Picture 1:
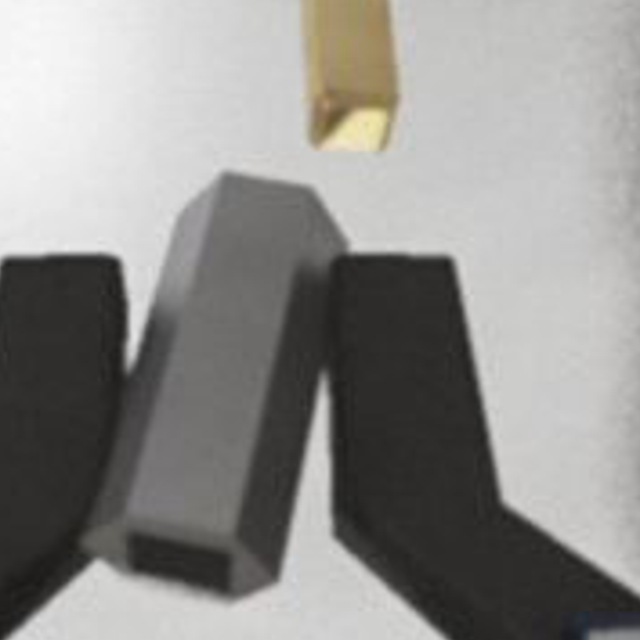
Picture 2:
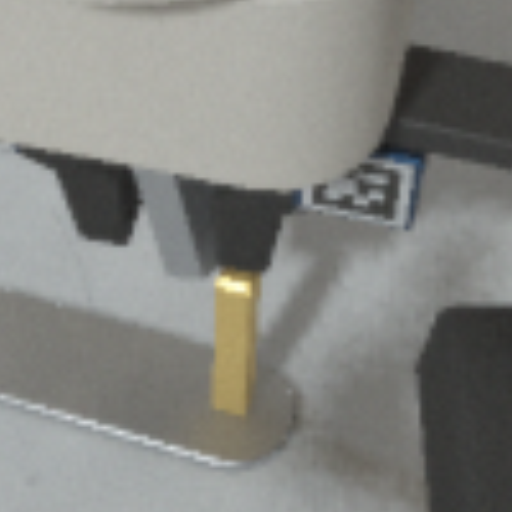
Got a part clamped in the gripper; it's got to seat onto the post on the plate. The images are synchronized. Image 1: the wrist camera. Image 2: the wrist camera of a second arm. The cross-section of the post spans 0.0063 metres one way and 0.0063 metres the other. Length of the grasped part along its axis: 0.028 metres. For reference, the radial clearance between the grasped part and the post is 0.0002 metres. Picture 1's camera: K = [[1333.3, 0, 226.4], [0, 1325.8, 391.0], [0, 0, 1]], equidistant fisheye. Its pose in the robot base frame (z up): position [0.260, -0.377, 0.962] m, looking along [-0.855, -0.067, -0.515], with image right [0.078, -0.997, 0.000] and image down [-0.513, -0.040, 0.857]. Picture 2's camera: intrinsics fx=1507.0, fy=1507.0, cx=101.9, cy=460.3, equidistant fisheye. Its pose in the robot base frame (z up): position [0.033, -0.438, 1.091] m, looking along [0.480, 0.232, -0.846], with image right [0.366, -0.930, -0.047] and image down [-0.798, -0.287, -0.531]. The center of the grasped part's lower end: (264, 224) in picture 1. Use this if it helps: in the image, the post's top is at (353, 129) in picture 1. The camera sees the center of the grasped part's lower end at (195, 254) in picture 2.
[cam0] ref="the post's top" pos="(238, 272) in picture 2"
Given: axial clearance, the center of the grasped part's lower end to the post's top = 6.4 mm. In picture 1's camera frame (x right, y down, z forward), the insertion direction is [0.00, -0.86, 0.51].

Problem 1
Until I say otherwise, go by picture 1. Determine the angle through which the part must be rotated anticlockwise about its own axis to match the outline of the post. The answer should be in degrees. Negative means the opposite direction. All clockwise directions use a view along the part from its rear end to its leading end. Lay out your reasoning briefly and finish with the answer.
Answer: Across its leading end, its midline runs from (184, 209) to (345, 239)
Matched to the post, that would run from (184, 207) to (345, 242)
So it's rolled about 3° anticlockwise
Answer: -3
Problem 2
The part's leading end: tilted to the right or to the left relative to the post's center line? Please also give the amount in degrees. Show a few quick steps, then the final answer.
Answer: Leading end at (264, 224)
20 mm back along its center line: (205, 456)
If it were straight, that would be at (269, 464)
The difference has a component of 62.7 px to the left
At about 15.3 px/mm, that's 62.7 / 15.3 = 4.1 mm
Its rear end leans asin(4.1 / 20) = 12° that way, so its leading end points to the right
Answer: right, 12°
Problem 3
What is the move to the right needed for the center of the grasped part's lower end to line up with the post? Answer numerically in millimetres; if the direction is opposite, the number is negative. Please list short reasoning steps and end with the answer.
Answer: Leading end at (264, 224), post at (353, 129)
Gap along the axis ≈ 6.4 mm
Pushed straight on, it lands at (263, 159)
Its miss has a component of 92.0 px to the left
Scale that way ≈ 13.27 px/mm
Offset = 92.0 / 13.27 = 6.9 mm
Answer: 6.9
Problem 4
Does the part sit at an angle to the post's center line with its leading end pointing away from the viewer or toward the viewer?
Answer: away
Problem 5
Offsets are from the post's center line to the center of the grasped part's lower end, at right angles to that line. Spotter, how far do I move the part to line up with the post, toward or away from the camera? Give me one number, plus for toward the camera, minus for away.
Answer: +2.9 mm
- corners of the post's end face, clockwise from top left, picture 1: (323, 103), (394, 108), (382, 154), (314, 150)
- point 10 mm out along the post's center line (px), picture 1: (361, 235)
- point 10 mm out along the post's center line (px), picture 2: (240, 233)
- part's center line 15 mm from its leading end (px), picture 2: (176, 189)
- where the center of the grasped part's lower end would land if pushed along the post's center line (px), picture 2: (195, 279)
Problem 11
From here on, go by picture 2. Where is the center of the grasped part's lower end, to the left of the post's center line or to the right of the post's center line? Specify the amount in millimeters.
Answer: left, 7.3 mm
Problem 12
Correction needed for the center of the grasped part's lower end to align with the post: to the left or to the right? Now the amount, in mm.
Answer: right, 7.3 mm
